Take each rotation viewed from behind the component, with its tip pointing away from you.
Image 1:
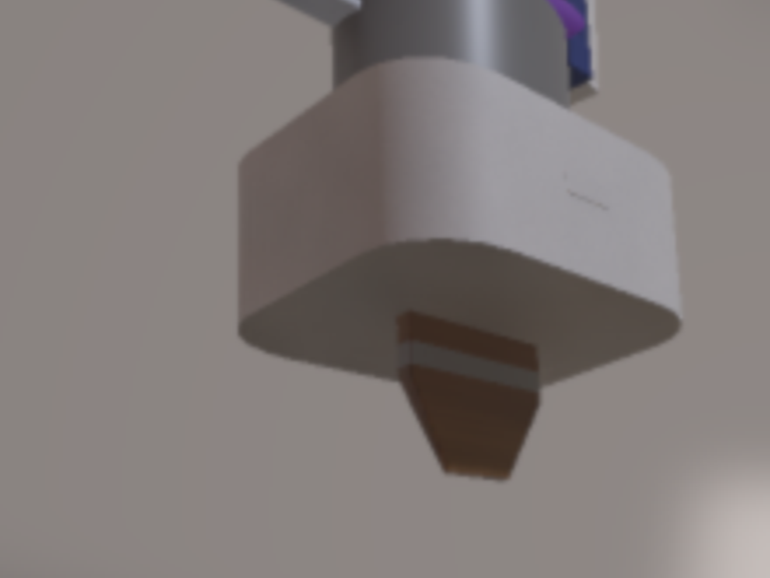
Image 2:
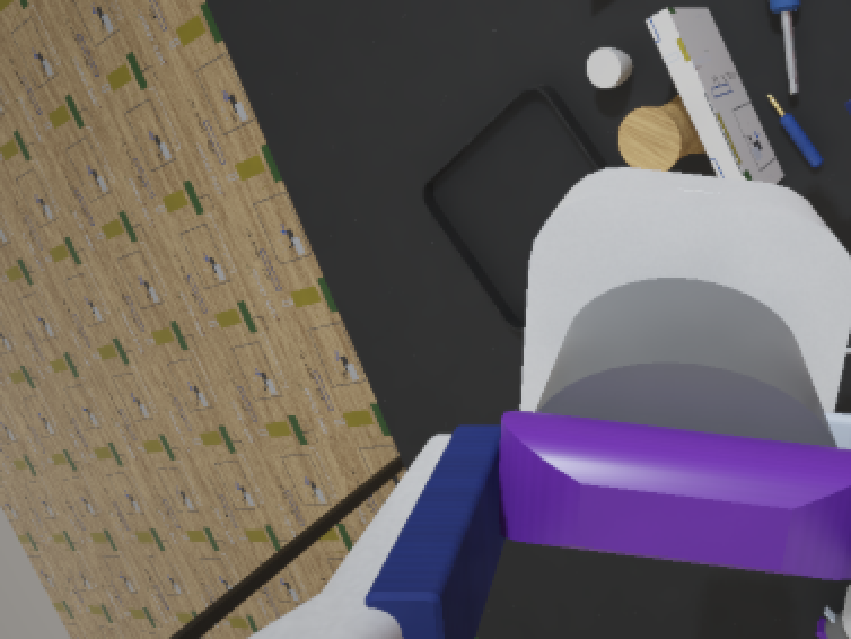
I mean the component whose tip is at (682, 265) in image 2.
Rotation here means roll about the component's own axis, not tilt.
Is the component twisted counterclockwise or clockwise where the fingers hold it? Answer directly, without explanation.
Clockwise
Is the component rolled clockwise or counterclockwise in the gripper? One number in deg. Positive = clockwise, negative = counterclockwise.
5.9
